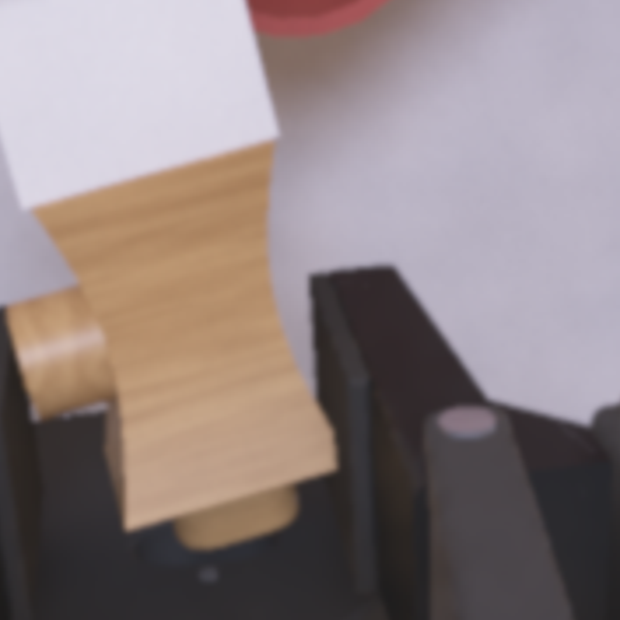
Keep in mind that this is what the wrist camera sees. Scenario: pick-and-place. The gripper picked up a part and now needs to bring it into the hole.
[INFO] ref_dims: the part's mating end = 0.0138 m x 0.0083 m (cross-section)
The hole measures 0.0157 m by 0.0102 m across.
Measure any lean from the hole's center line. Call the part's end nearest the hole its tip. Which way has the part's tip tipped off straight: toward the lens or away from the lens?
Toward the lens, by 2°.

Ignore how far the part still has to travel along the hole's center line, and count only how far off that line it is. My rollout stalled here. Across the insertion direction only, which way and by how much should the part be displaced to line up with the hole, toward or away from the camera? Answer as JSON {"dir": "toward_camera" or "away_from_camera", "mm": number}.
{"dir": "away_from_camera", "mm": 2}

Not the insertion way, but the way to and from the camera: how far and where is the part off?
2 mm too close to the camera

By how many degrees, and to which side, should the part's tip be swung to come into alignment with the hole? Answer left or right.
9 degrees, left

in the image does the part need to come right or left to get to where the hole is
left

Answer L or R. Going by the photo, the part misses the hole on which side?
R

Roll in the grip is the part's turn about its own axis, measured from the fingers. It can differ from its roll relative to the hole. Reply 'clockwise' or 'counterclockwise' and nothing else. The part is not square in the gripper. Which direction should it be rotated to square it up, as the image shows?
clockwise

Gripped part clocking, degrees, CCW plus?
+6°

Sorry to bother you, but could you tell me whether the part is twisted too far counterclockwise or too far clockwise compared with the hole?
Counterclockwise

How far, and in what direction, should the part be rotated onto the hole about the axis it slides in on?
6 degrees clockwise

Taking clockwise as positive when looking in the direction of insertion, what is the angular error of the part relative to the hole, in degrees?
-6°
